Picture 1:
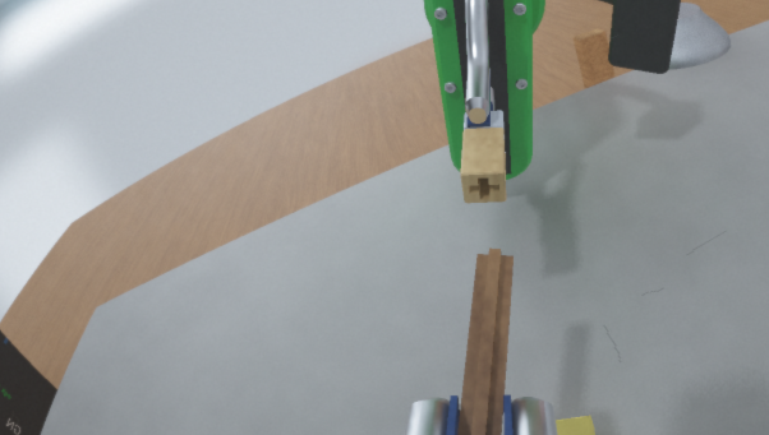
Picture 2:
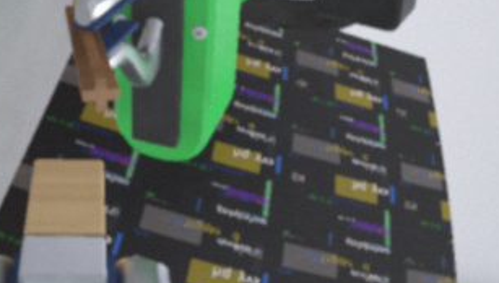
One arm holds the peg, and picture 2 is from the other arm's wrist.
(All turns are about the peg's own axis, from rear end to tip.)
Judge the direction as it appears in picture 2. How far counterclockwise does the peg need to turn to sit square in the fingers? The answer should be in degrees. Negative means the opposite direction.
0

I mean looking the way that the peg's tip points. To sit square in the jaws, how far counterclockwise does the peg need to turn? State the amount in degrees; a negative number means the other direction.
0
